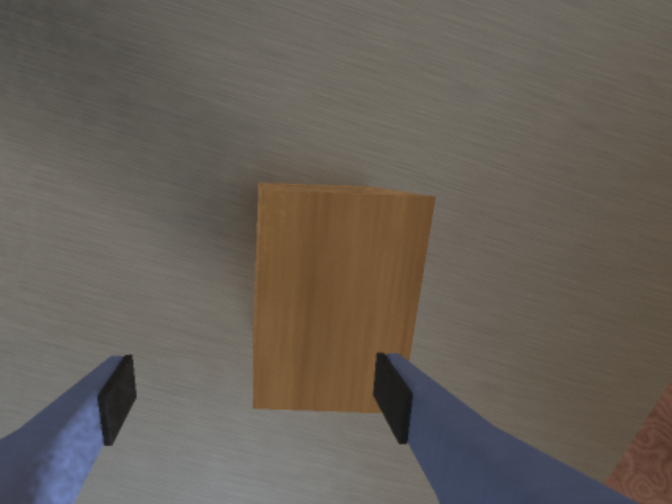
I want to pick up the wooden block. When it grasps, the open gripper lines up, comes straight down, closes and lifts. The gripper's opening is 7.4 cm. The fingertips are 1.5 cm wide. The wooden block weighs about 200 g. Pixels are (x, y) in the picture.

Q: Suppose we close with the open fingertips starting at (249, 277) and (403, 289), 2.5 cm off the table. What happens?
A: It's held firmly, and lifts cleanly.
